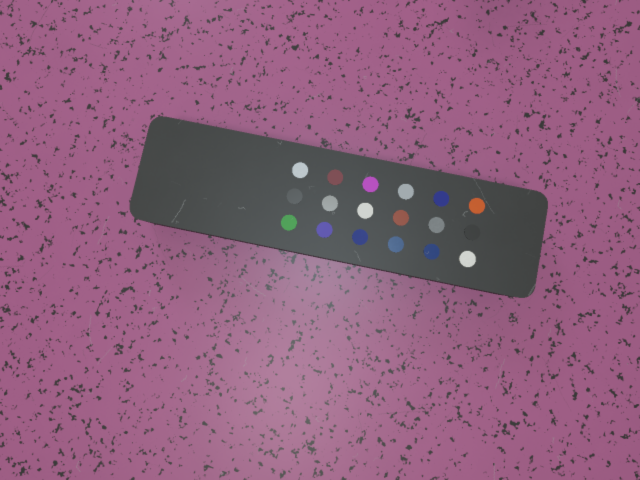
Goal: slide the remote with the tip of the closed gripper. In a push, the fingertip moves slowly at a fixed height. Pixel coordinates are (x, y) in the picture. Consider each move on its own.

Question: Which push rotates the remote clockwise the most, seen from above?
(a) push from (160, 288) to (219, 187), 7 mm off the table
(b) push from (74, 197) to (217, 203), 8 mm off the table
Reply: (a)

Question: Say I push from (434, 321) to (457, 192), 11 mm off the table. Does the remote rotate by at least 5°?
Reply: Yes.

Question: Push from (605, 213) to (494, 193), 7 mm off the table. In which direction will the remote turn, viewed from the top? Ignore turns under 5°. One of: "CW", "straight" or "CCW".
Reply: straight
